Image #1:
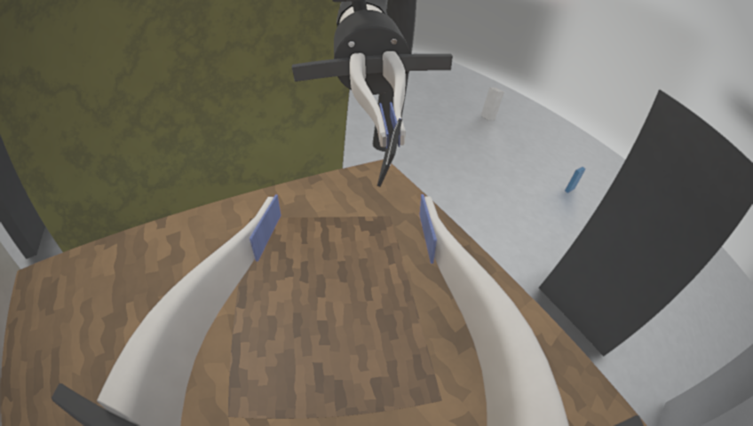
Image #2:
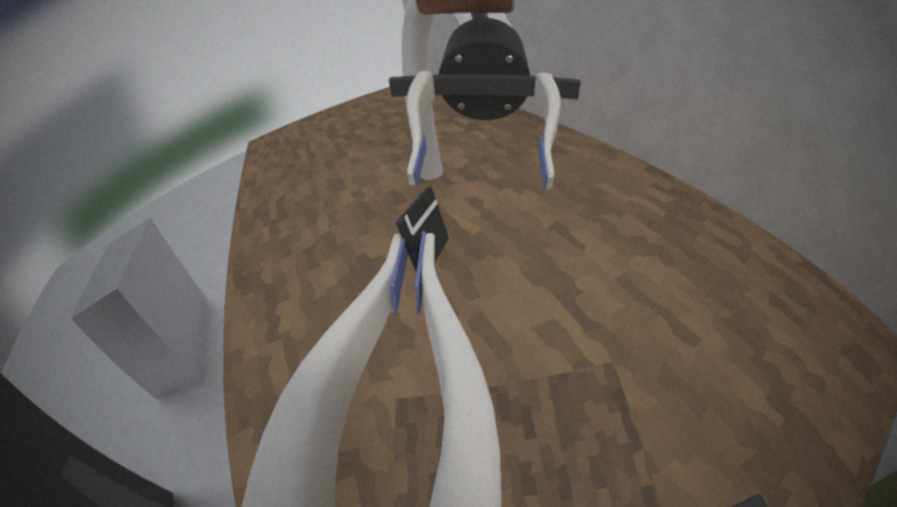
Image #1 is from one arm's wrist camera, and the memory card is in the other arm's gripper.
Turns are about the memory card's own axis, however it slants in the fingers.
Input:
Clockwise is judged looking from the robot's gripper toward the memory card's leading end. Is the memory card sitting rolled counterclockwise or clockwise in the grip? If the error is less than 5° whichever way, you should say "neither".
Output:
counterclockwise
